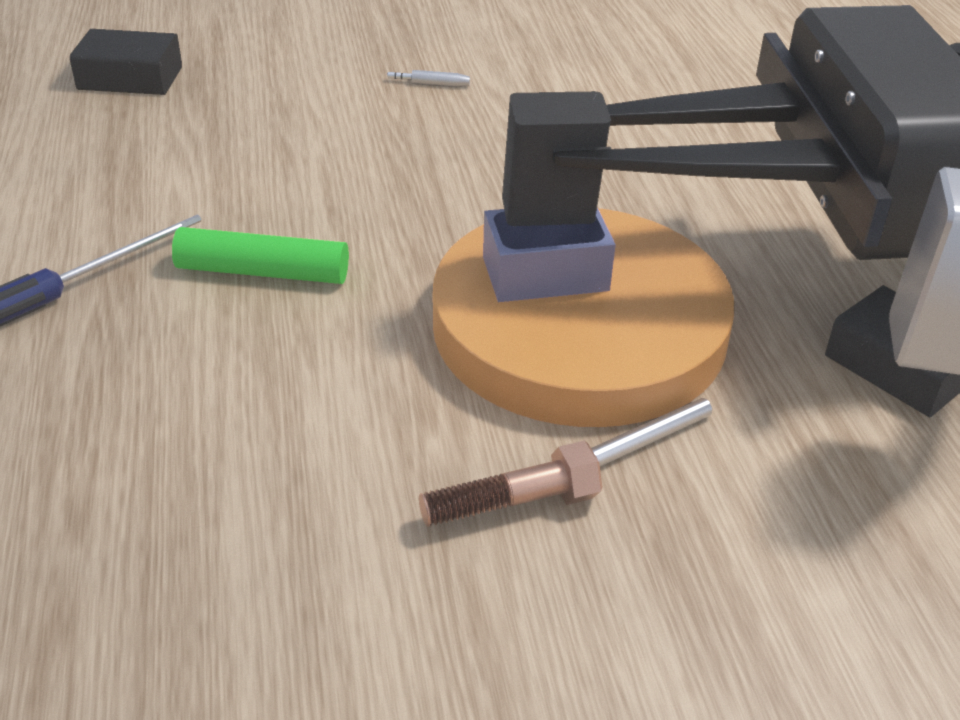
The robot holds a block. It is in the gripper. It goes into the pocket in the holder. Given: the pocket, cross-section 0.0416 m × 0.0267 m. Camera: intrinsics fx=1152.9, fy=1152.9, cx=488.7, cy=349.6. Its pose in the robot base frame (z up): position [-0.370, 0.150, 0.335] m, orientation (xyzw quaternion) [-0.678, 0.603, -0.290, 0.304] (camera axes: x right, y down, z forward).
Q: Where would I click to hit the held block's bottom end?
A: (548, 208)
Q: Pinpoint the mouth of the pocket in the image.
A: (548, 226)
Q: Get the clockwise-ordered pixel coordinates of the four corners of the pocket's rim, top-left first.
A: (491, 212), (590, 203), (608, 240), (504, 250)
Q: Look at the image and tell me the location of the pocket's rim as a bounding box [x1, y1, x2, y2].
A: [491, 203, 608, 250]
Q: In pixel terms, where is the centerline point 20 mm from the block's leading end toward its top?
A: (552, 168)
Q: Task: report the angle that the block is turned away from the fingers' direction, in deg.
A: 89.2
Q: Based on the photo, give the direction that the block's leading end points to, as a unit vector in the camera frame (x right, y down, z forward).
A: [-0.05, 0.69, 0.72]
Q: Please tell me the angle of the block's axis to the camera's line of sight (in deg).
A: 51.4
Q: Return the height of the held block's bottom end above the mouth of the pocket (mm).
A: 3.5
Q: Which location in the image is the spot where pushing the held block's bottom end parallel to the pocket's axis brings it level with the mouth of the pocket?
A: (547, 215)
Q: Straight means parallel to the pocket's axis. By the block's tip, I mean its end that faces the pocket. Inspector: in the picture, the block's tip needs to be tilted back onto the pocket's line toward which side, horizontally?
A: Right
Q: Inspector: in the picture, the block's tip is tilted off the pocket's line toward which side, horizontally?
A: Left
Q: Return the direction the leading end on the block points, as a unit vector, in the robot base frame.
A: [0.10, 0.04, -0.99]
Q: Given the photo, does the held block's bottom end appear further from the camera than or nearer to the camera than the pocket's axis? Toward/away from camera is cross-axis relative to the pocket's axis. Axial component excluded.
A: Further
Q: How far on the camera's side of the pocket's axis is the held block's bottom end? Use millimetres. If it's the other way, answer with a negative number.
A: -7.7
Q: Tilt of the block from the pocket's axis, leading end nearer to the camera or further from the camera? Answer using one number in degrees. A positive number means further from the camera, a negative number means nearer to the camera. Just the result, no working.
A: +5.5
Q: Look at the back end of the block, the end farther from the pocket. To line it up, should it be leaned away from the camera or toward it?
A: Away
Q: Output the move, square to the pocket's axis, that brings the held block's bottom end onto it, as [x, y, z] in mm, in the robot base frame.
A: [-7.7, -1.0, 0.0]
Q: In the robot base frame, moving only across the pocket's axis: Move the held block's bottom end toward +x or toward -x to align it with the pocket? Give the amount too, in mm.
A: 7.7 mm -x
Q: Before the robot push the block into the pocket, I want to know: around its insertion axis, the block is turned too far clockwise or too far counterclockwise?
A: Too far clockwise
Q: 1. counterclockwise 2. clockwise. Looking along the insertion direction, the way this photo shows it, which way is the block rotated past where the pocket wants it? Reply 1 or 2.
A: 2
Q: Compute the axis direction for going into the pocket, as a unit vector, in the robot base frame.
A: [0.00, 0.00, -1.00]
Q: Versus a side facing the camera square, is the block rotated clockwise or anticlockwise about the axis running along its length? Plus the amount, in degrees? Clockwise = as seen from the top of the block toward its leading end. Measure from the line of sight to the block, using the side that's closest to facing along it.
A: 12.8 degrees anticlockwise
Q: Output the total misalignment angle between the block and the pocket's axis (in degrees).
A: 5.9
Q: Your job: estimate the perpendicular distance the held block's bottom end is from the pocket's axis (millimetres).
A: 7.8
